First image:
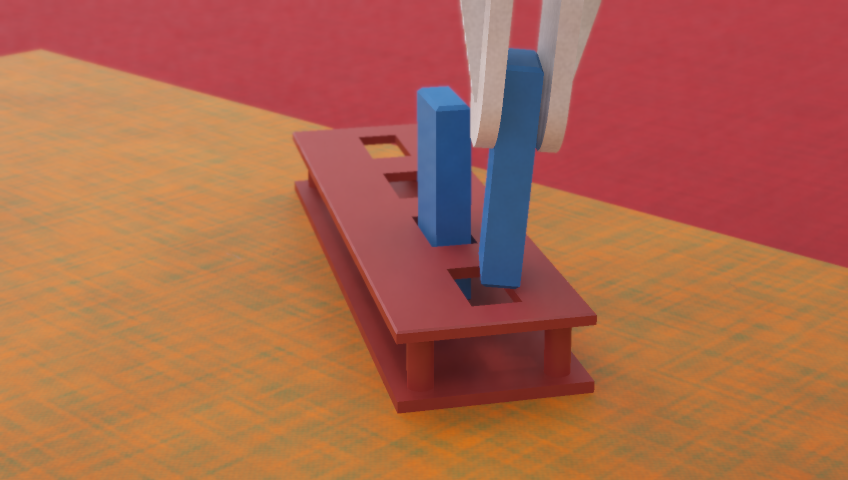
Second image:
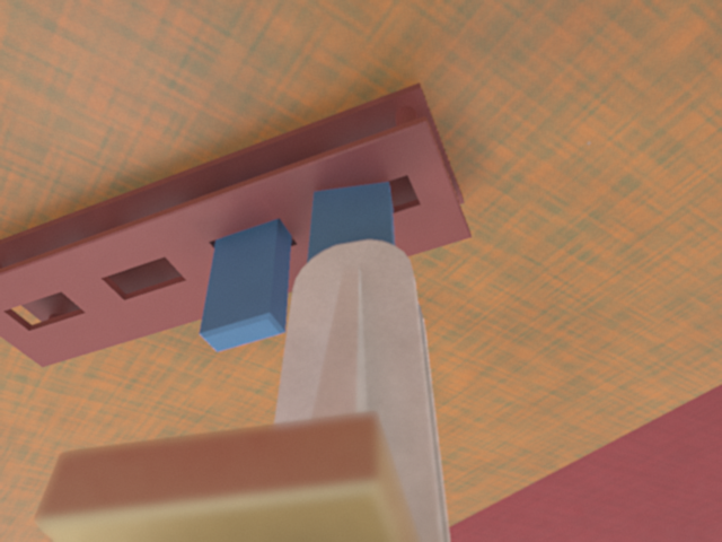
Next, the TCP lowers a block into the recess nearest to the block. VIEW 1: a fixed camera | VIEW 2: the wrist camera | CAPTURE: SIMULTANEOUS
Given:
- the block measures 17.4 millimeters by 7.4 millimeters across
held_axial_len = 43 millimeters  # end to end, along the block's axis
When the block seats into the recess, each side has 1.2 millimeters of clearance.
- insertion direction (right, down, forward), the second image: [-0.03, -0.73, 0.69]
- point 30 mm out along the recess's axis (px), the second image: (381, 299)
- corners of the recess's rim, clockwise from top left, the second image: (328, 201), (407, 174), (420, 204), (344, 229)

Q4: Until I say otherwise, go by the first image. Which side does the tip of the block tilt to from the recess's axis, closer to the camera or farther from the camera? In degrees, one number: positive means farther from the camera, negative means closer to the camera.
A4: -1
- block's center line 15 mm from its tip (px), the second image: (353, 237)

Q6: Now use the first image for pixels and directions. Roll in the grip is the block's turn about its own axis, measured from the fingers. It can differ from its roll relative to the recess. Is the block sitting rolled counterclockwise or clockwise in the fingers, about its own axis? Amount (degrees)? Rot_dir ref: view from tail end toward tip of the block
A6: clockwise, 3°
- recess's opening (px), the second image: (374, 203)

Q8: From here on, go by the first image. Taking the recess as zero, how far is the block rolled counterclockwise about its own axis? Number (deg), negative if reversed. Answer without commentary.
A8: -13
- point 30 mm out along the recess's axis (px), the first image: (484, 133)
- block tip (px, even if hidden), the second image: (353, 197)
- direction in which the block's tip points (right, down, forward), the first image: [-0.08, 0.94, 0.32]
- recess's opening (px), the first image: (483, 284)

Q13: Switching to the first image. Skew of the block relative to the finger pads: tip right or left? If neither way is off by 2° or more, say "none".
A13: none
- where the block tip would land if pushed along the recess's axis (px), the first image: (498, 276)

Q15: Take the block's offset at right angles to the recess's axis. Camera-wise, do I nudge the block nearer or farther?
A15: nearer

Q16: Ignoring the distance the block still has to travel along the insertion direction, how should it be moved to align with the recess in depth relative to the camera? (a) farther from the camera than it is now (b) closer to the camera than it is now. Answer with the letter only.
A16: b
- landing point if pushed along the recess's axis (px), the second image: (353, 196)
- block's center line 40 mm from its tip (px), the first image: (519, 71)
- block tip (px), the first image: (498, 273)

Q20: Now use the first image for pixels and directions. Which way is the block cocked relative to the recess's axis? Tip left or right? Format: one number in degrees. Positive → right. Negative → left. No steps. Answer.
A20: -5

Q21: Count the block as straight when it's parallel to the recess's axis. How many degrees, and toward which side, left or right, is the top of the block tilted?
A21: 5 degrees, right

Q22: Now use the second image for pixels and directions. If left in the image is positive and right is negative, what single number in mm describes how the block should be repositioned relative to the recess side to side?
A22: -4.9 mm
